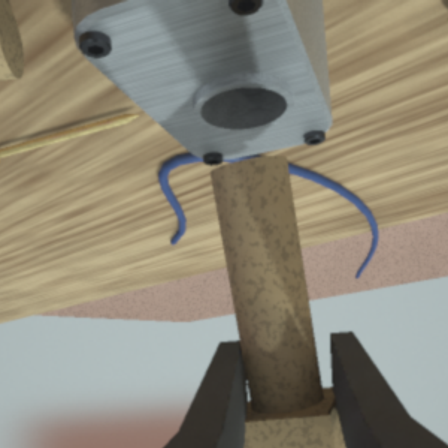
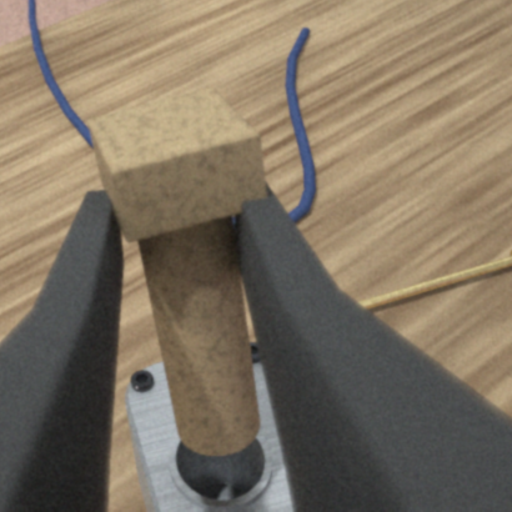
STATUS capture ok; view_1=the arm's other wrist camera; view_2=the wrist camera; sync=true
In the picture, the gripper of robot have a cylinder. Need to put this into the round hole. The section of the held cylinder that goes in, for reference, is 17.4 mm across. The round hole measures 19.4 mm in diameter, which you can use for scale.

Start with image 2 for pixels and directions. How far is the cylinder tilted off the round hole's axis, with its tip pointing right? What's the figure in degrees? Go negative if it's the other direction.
5.5
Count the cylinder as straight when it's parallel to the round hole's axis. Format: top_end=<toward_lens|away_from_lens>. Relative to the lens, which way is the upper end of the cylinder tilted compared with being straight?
top_end=away_from_lens
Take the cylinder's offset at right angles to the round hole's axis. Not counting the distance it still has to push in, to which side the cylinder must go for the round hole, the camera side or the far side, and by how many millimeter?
To the camera side, 1 mm.
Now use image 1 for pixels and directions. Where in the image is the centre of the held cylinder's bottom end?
[248, 165]
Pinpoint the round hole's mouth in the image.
[243, 110]
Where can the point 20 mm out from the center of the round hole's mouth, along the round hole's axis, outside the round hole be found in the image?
[250, 198]
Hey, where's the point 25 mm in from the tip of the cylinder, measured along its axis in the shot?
[266, 277]
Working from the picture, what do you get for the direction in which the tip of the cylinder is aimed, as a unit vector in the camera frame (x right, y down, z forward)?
[-0.17, -0.97, -0.16]
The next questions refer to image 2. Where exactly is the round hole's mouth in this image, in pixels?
[219, 458]
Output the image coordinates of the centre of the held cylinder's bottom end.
[218, 423]
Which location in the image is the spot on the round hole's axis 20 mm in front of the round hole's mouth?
[218, 405]
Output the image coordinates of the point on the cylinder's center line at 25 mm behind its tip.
[202, 329]
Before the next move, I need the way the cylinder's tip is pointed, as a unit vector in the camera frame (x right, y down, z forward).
[0.19, 0.86, 0.48]
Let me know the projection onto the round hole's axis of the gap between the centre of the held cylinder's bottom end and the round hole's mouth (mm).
12 mm
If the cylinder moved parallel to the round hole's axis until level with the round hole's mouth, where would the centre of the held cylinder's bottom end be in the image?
[219, 455]
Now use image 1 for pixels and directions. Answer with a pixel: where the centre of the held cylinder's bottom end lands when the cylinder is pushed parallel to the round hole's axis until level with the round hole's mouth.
[244, 111]
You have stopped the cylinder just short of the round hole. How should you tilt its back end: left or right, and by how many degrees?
Left, 5.3°
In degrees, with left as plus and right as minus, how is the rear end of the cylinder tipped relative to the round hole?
-5.3°
